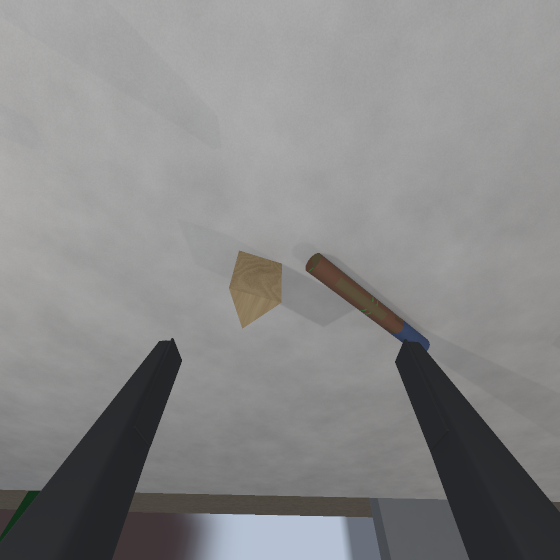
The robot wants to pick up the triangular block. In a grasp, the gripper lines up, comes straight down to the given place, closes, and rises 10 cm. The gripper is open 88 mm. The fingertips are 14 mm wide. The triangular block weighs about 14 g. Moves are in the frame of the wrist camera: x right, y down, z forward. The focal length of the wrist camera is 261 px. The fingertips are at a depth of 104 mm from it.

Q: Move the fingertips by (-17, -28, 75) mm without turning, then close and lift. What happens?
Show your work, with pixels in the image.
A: Open fingertips: (196, 280) and (324, 280)
Their height above the table: 23 mm
Way in: clear.
The fingers overlap it by 21 mm from their tips.
Width at the pads: 30 mm
Once gripped, the pads press on it head-on.
Weight: about 14 g
Center of mass: (254, 285), 7 mm horizontally from the middle of where it's gripped
The pads can hold that.
Answer: It's held firmly, and lifts cleanly.
